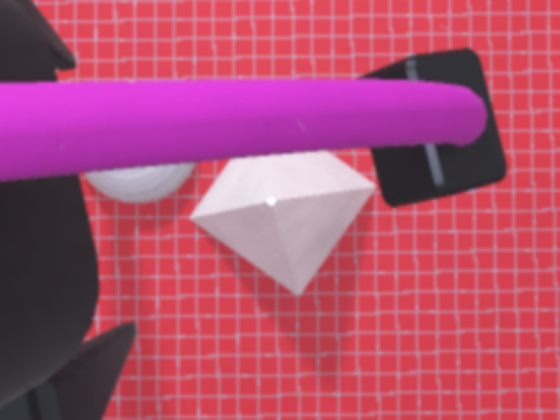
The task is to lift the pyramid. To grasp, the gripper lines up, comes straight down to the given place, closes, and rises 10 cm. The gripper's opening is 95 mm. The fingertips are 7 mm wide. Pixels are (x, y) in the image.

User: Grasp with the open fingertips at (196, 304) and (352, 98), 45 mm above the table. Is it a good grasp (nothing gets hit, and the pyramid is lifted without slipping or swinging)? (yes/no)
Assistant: yes
